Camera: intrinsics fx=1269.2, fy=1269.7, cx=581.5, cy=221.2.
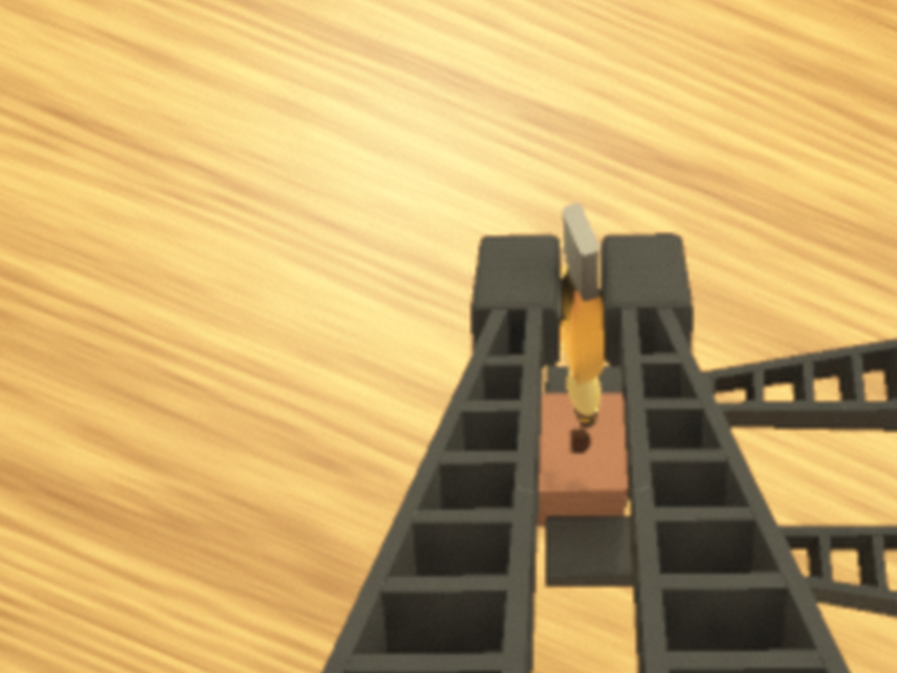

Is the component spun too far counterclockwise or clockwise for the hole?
Counterclockwise
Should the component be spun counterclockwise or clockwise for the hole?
Clockwise
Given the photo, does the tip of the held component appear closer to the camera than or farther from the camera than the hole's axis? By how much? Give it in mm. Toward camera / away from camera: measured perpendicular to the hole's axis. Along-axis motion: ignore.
0.1 mm closer
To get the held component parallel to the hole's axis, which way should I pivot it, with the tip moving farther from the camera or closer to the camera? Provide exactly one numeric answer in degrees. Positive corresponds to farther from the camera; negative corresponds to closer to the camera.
5
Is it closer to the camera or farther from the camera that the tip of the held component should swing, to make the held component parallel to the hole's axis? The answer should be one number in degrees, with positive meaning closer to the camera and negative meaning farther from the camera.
-5
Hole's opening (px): (578, 441)
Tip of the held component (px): (584, 417)
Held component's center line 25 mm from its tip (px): (583, 342)
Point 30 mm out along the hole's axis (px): (576, 375)
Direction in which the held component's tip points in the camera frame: [0.01, 0.54, 0.84]
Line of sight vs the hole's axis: 18°
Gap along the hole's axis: 11.8 mm
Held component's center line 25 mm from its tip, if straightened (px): (584, 357)
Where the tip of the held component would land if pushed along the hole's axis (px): (584, 441)
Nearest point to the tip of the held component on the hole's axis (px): (577, 417)
